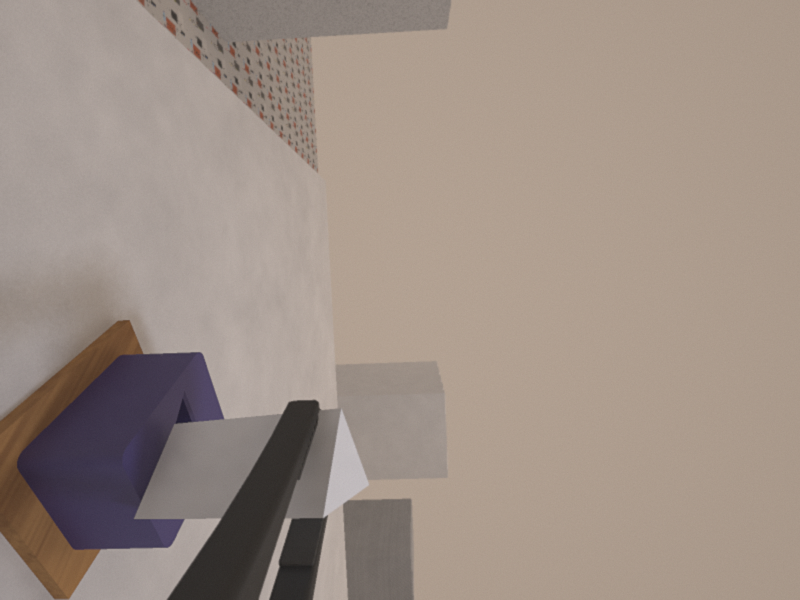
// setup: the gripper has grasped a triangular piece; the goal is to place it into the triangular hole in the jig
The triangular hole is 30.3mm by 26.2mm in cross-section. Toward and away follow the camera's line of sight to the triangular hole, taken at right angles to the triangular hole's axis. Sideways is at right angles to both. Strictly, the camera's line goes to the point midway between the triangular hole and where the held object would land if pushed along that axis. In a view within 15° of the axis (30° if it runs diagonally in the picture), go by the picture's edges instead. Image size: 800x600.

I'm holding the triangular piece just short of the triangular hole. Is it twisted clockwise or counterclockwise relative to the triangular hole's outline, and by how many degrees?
Clockwise, 8 degrees.
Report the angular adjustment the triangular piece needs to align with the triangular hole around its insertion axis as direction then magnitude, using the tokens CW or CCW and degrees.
CCW 8
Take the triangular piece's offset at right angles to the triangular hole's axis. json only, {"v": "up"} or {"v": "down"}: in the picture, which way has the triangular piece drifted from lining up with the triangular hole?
{"v": "down"}
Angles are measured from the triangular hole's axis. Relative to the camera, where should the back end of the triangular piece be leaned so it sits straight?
Away from the camera
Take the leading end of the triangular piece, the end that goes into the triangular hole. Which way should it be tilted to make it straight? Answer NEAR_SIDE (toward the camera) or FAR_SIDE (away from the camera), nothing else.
NEAR_SIDE
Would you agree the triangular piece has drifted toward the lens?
Yes
